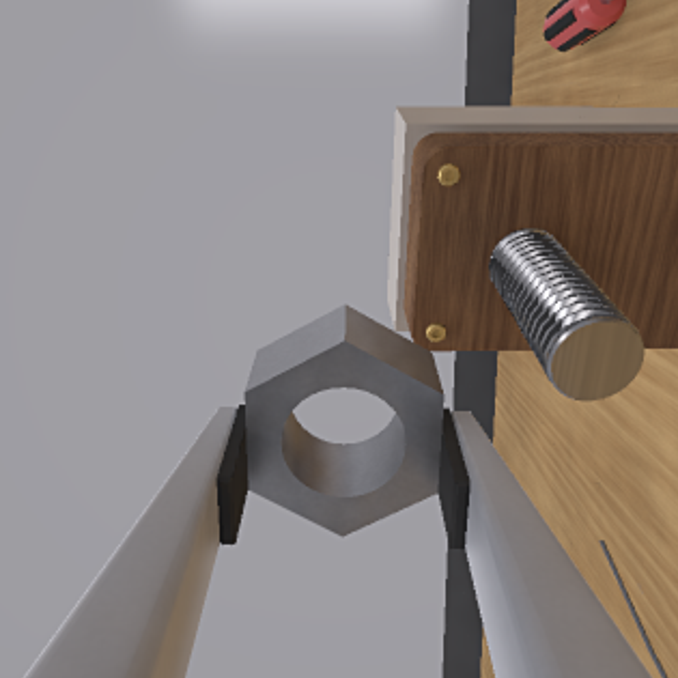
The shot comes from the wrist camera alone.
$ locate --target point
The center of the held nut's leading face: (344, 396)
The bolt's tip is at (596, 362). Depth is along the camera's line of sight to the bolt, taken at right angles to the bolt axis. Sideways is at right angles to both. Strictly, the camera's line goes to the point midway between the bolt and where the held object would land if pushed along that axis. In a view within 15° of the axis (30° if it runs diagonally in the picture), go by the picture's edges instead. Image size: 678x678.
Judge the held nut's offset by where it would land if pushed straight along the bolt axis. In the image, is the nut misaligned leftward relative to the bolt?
Yes

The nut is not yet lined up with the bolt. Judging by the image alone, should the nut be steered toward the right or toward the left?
Toward the right

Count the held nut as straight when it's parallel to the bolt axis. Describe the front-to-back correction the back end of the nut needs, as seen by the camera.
Leaning away from the camera
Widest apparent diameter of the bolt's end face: 95 px
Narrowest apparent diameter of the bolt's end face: 74 px
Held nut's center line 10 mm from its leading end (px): (343, 430)
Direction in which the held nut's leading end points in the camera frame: [0.02, -0.33, 0.94]

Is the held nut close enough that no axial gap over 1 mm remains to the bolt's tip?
No
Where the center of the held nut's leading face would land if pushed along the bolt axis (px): (342, 376)
